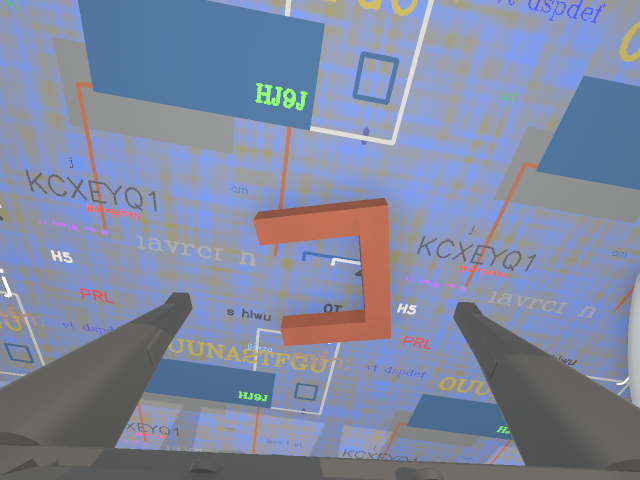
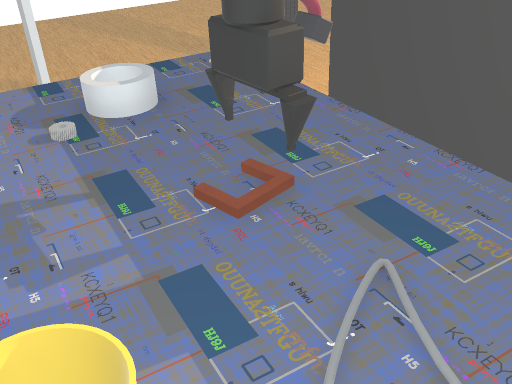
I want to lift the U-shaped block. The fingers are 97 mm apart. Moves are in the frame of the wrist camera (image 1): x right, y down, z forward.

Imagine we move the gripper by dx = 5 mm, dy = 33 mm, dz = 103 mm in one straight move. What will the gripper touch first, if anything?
The table

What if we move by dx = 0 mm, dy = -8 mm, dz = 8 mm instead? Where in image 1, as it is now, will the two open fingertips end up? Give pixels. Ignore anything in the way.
[201, 277] and [444, 285]
